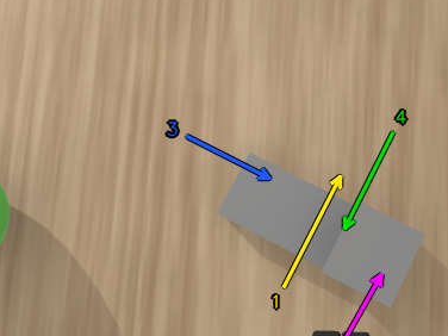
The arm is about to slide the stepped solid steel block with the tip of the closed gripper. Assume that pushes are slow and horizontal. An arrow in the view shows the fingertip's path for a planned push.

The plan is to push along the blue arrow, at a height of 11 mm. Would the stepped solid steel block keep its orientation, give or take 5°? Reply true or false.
true
